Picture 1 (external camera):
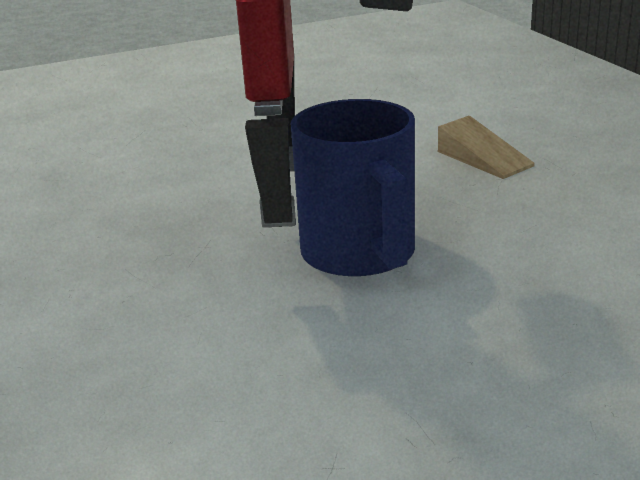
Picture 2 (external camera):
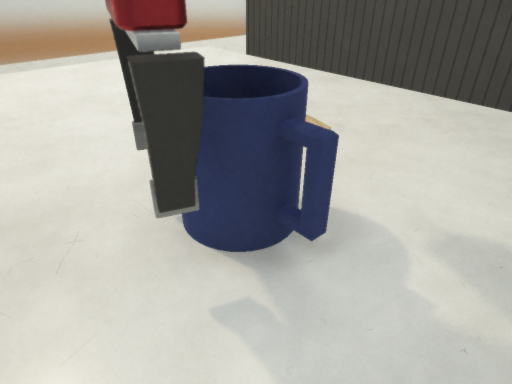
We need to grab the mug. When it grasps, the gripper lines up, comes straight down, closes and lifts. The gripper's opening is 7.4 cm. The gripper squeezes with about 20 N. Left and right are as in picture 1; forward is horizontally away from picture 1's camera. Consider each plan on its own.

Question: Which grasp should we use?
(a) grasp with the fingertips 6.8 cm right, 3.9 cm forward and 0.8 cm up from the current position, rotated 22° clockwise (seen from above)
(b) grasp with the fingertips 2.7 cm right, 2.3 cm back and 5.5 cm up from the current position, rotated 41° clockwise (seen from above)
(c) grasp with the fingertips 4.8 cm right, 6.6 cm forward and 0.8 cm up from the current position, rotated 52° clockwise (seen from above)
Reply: (a)

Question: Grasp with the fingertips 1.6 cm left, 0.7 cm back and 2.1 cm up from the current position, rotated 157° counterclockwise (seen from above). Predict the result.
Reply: The fingers miss it, and close on air.

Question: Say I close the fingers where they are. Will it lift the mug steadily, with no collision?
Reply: No.

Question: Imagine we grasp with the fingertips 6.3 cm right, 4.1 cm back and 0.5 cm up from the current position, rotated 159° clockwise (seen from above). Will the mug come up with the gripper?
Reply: Yes

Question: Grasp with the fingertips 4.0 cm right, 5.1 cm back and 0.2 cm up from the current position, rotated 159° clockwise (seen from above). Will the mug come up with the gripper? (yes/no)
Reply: no

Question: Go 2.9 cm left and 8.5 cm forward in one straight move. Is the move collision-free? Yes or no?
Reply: Yes

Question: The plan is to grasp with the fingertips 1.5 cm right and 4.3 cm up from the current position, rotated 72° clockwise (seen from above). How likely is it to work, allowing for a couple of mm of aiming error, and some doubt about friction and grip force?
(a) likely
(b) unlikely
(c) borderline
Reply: c
